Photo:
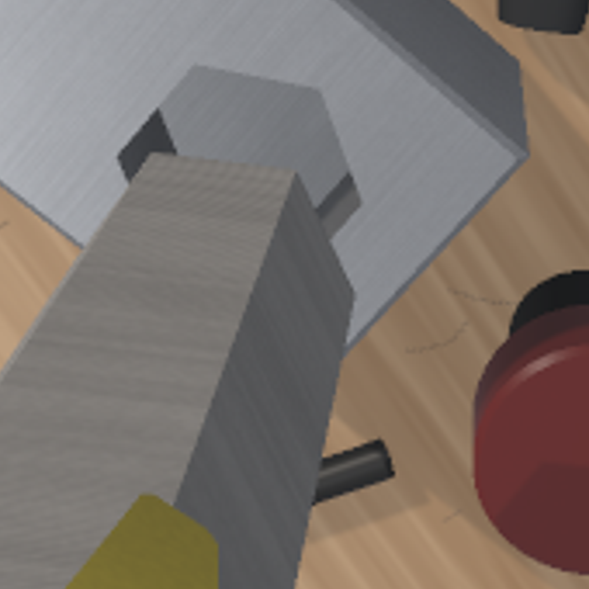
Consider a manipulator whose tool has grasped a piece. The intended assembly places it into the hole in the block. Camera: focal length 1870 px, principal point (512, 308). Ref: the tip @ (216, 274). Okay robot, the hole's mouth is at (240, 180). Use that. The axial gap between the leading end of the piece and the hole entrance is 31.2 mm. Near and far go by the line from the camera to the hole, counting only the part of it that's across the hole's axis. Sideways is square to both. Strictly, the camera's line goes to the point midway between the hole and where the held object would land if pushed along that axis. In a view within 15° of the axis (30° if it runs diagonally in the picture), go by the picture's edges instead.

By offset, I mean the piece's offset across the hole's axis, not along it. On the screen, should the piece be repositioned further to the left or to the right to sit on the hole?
It should be repositioned further to the left.
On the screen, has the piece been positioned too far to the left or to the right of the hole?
It has been positioned too far to the right.
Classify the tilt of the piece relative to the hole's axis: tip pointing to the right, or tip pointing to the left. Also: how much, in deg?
0.5° right
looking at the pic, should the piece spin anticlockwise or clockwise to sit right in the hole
clockwise
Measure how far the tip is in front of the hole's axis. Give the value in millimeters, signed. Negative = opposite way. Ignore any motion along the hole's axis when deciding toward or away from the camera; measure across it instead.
-0.6
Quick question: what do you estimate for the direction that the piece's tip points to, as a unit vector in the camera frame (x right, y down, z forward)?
[-0.01, -0.34, 0.94]
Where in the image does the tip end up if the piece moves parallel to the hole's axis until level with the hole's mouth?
(250, 189)
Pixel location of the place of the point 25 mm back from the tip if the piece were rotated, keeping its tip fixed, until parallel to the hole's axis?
(181, 363)
